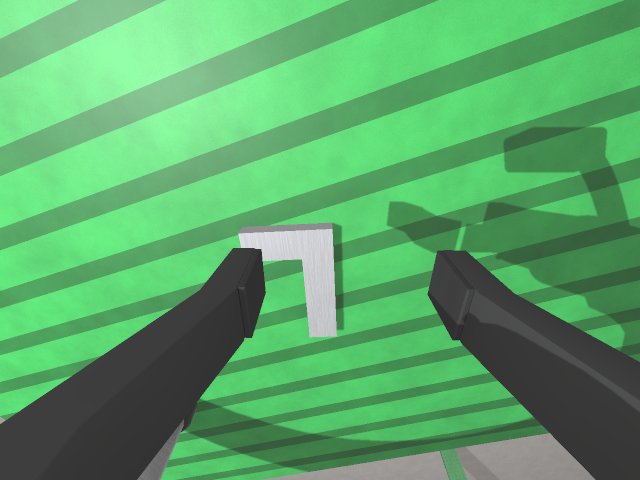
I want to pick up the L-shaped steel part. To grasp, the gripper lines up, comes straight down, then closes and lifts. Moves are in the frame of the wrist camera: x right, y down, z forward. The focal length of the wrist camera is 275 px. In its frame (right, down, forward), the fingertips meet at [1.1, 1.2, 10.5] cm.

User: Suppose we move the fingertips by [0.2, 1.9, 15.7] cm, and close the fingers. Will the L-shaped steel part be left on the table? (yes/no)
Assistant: no

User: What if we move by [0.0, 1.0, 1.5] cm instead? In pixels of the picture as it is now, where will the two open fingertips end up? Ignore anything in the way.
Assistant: [270, 289] and [417, 290]

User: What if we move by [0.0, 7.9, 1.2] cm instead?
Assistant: [269, 453] and [419, 456]

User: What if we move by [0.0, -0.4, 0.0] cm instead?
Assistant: [264, 260] and [431, 262]

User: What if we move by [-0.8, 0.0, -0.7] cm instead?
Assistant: [237, 273] and [416, 275]

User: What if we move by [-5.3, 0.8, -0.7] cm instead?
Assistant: [110, 297] and [290, 299]

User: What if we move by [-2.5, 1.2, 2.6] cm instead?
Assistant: [221, 289] and [355, 291]

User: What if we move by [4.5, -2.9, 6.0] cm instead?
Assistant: [359, 211] and [466, 212]

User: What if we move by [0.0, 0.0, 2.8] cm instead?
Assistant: [275, 264] and [408, 266]
